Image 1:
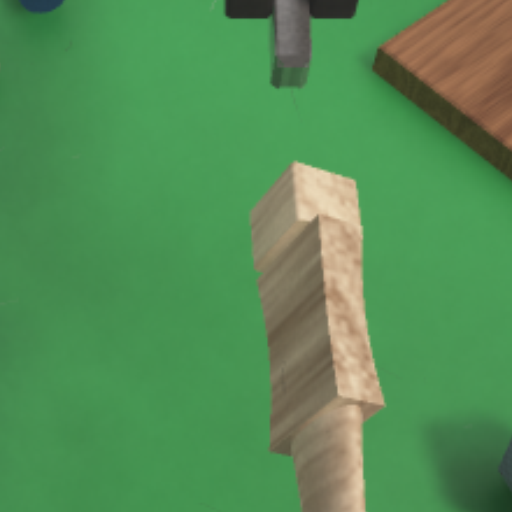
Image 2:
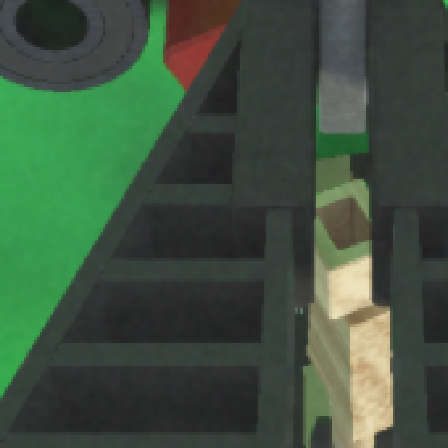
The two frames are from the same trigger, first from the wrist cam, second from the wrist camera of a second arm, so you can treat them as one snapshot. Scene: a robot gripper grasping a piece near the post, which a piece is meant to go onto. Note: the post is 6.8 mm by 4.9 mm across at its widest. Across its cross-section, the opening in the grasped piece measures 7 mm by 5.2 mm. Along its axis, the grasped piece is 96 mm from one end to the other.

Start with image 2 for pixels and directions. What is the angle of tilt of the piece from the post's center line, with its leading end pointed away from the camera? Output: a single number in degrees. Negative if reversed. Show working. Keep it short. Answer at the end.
Leading end at [345, 222]
30 mm back along its center line: [350, 370]
If it were straight, that would be at [345, 337]
The difference has a component of 34.7 px towards the camera
At about 7.03 px/mm, that's 34.7 / 7.03 = 4.9 mm
Its rear end leans asin(4.9 / 30) = 9° that way, so its leading end points away from the camera
Answer: 9
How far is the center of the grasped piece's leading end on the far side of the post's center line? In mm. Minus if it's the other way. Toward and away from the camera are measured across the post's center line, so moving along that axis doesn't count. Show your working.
Image 2: leading end at [345, 222], post at [342, 112]
Image 1: leading end at [301, 196], post at [291, 77]
Let g be the gap along the axis, d the offset away from image 2's camera, and s the offset to the right in image 2
s ≈ 0.4 mm
In image 2 it looks 12.8 mm out along the axis: 0.57 g - 0.82 d = 12.8
In image 1 it looks 14.6 mm out along the axis: 0.82 g + 0.57 d + 0.08 s = 14.6
Solving: g = 19.3 mm, d = -2.2 mm
Answer: -2.2
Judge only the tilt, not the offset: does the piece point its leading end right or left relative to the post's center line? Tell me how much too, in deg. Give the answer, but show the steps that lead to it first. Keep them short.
Leading end at [345, 222]
30 mm back along its center line: [350, 370]
If it were straight, that would be at [345, 337]
The difference has a component of 4.7 px right
At about 7.59 px/mm, that's 4.7 / 7.59 = 0.6 mm
Its rear end leans asin(0.6 / 30) = 1° that way, so its leading end points left
Answer: left, 1°
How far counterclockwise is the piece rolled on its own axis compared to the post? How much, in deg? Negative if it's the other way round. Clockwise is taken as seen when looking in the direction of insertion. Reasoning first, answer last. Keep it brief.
Across its leading end, its midline runs from [308, 236] to [382, 209]
Matched to the post, that would run from [304, 223] to [386, 222]
So it's rolled about 25° clockwise
Answer: -25
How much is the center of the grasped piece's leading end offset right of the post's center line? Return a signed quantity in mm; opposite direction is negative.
0.4
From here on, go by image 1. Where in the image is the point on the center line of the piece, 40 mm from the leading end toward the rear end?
[329, 477]
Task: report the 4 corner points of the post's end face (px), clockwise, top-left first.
[279, 64], [308, 64], [303, 90], [274, 90]
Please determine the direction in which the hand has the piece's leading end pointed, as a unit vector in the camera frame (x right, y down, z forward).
[-0.02, -0.89, 0.46]
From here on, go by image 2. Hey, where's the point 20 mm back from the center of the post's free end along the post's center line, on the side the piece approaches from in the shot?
[342, 209]
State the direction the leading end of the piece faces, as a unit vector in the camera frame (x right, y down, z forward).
[-0.02, -0.73, -0.69]
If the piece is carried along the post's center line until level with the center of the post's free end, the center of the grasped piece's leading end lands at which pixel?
[346, 129]
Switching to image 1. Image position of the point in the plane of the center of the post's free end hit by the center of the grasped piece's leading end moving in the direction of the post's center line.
[296, 67]
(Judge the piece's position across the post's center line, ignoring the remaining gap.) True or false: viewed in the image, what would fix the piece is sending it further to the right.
False
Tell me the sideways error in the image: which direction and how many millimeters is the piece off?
Right, 0.7 mm
